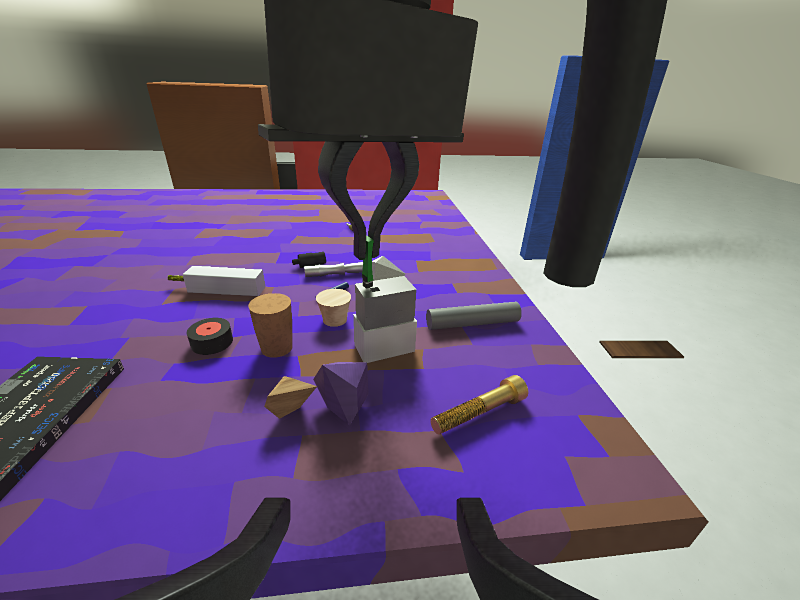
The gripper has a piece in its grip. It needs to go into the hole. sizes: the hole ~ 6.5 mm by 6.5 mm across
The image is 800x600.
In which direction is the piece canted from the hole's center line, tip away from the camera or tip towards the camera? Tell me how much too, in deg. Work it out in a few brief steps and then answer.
If it were straight, the piece would be seen about 61° from end-on
It's seen about 57° from end-on
Its top leans 61 - 57 = 4° towards the camera, so its tip points away from the camera
Final answer: 4 degrees away
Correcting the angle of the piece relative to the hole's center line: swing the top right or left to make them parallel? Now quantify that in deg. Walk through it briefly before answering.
Tip at [367, 286]
30 mm back along its center line: [367, 251]
If it were straight, that would be at [367, 249]
The difference has a component of 0.2 px right
At about 1.38 px/mm, that's 0.2 / 1.38 = 0.1 mm
Its top leans asin(0.1 / 30) = 0° that way
Final answer: 0 degrees
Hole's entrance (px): [375, 289]
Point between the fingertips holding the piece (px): [366, 257]
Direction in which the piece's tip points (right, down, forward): [-0.04, 0.82, 0.57]
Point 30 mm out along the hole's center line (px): [375, 253]
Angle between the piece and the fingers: 5 degrees
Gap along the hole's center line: 2.4 mm
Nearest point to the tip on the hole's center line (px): [375, 286]
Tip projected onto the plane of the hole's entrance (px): [367, 288]
